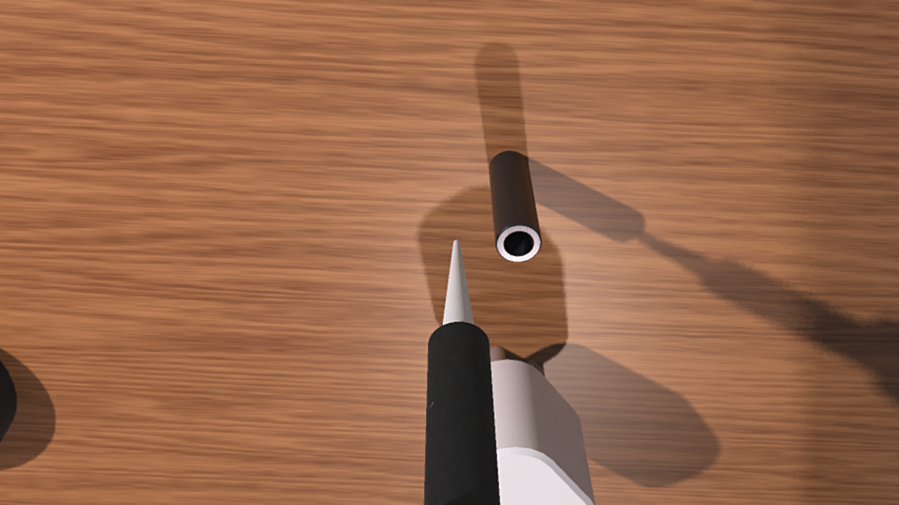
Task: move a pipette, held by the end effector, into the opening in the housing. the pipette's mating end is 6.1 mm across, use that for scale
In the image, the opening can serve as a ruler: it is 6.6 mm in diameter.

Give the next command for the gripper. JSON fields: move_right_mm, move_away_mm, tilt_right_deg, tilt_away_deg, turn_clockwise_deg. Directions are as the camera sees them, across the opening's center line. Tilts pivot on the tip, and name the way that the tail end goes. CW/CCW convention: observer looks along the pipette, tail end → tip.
{"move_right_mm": 12.7, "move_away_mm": 7.7, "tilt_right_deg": 0, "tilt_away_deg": 0, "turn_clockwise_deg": 0}
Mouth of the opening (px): (518, 243)
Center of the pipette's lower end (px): (456, 242)
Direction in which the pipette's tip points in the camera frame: [0.00, -0.56, 0.83]
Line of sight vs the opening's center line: 34 degrees
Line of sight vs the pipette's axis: 34 degrees
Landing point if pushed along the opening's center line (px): (456, 218)
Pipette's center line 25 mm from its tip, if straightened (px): (458, 321)
